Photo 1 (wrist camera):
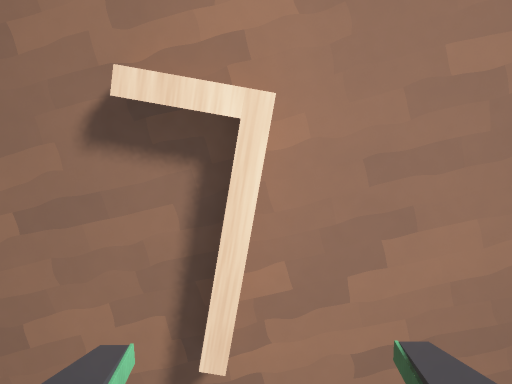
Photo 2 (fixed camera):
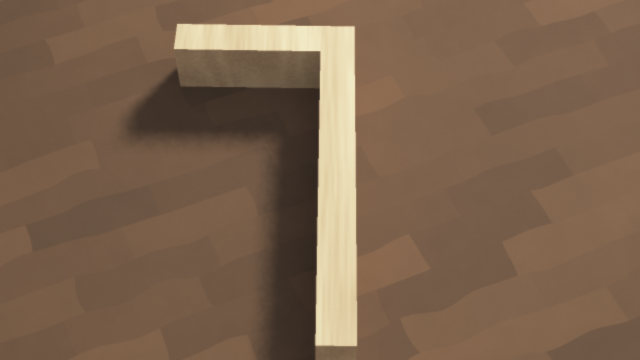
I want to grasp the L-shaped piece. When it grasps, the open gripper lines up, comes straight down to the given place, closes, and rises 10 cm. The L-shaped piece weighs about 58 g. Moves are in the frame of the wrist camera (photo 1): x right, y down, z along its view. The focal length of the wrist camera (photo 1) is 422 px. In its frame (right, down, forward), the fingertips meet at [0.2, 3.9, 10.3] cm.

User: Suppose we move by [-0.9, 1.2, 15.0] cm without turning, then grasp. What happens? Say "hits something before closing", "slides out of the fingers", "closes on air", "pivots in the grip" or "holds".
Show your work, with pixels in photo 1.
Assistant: Open fingertips: [191, 277] and [296, 276]
Their height above the table: 0.9 cm
Way in: clear.
The fingers overlap it by 1.8 cm from their tips.
Width at the pads: 1.5 cm
Once gripped, the pads press on it about 5° from head-on.
Weight: about 58 g
Center of mass: [221, 194], 5.2 cm horizontally from the middle of where it's gripped
The pads can hold that.
Answer: holds

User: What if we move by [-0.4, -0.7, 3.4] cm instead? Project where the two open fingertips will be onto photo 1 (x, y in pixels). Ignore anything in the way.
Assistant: [151, 291] and [345, 289]

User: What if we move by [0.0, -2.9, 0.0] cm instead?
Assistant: [134, 234] and [393, 230]

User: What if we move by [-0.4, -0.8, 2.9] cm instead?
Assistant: [146, 290] and [349, 288]

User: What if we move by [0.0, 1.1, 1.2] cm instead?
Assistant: [147, 377] and [378, 374]

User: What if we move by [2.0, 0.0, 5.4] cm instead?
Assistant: [229, 297] and [399, 295]

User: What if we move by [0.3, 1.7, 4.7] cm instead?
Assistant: [180, 350] and [357, 348]

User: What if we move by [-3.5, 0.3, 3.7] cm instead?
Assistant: [60, 318] and [250, 316]
